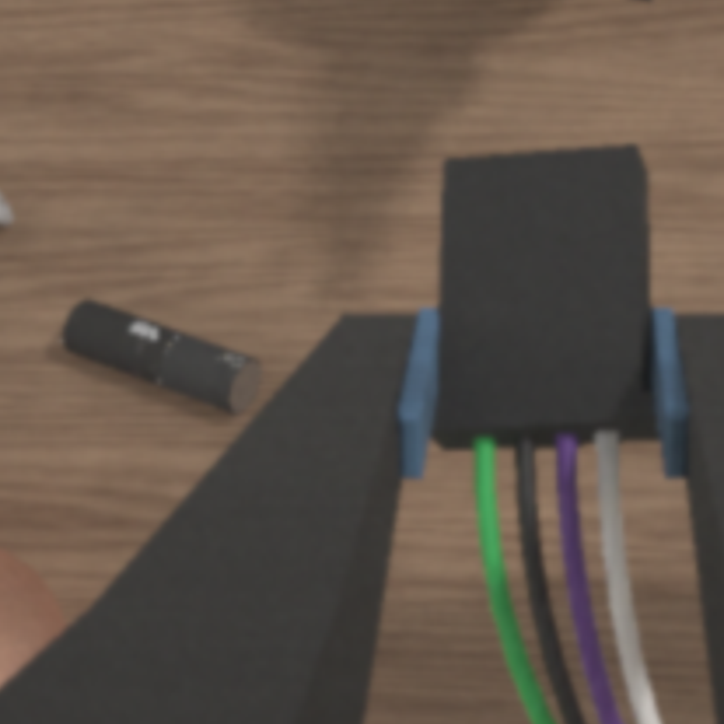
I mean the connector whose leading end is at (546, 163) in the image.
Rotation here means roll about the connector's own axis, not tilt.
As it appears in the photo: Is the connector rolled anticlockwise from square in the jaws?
yes
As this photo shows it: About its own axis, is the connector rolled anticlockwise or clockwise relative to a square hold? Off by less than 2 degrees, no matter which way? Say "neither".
anticlockwise
